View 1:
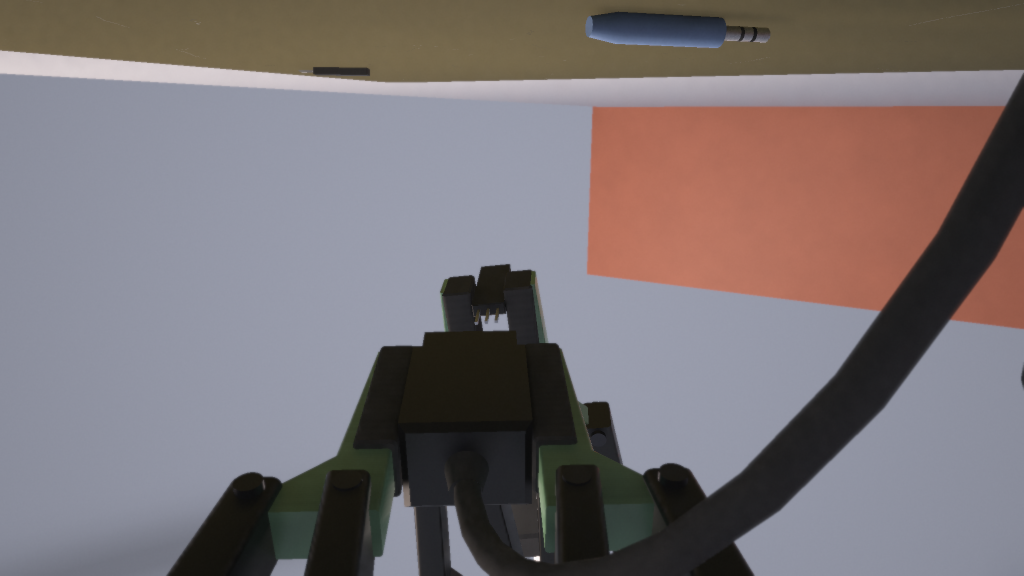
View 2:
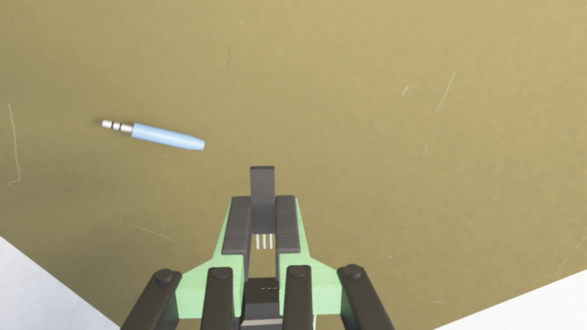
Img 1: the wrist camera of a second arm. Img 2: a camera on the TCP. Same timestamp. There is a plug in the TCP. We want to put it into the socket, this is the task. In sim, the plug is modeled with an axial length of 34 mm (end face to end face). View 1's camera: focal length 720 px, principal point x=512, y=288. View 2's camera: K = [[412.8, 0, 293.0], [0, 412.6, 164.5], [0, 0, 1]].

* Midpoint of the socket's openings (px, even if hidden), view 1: x=471, y=361
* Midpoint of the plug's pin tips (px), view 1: x=486, y=322
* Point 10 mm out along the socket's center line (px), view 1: x=472, y=340
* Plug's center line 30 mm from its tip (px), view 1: x=495, y=275
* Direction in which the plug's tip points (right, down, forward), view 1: [-0.06, 0.41, -0.91]
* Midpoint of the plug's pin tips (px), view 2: x=264, y=248
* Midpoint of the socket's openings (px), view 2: x=269, y=289
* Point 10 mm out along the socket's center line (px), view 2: x=271, y=269
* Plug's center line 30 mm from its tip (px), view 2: x=262, y=177
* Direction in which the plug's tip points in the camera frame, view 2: [0.00, 0.92, 0.40]
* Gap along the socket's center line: 20.6 mm
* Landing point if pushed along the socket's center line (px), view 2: x=261, y=290
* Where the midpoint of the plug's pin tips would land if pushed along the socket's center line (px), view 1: x=485, y=362
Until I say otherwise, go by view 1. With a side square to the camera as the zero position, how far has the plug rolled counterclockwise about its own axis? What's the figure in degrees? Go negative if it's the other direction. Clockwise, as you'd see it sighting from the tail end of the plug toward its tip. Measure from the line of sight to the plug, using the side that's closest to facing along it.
-18
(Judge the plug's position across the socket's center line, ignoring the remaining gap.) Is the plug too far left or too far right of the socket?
right
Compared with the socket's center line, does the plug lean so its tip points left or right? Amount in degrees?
Left, 5°
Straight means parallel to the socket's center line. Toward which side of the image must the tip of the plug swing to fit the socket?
Right
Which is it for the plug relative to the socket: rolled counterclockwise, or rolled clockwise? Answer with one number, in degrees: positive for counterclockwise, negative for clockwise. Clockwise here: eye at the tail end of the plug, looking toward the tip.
-7
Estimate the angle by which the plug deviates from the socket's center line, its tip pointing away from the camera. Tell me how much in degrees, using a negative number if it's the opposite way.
1
